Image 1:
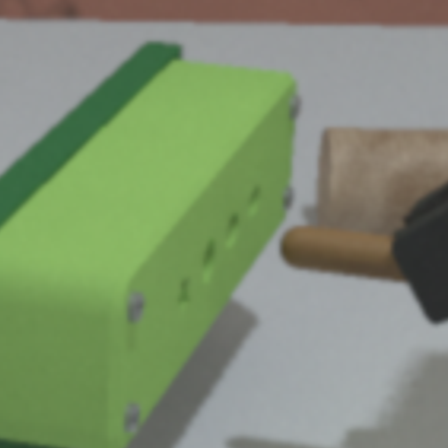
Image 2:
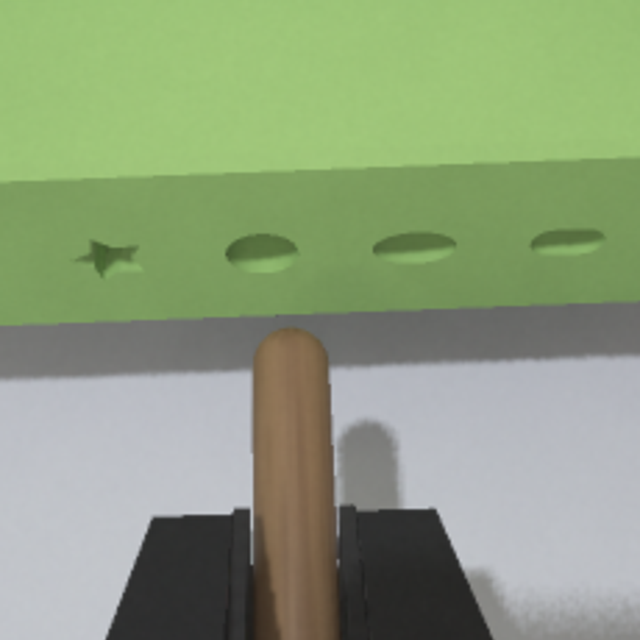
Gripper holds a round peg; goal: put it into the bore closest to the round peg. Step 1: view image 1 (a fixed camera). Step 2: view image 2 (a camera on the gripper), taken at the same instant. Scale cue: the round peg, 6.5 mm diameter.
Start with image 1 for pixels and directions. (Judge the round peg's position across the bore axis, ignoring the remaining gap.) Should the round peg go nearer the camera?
Yes
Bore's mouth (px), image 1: x=208, y=261
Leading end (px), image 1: x=279, y=244
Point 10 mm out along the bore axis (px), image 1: x=273, y=270
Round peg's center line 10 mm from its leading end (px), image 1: x=345, y=253
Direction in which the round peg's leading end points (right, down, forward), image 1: [-0.95, -0.17, 0.25]
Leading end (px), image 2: x=290, y=332
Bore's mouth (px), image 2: x=262, y=254
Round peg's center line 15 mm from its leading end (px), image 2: x=294, y=501
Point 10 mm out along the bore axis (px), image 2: x=263, y=349
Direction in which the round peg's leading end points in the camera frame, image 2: [-0.03, -0.81, 0.58]
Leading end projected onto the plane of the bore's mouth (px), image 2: x=287, y=234
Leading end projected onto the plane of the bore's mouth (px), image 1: x=214, y=236
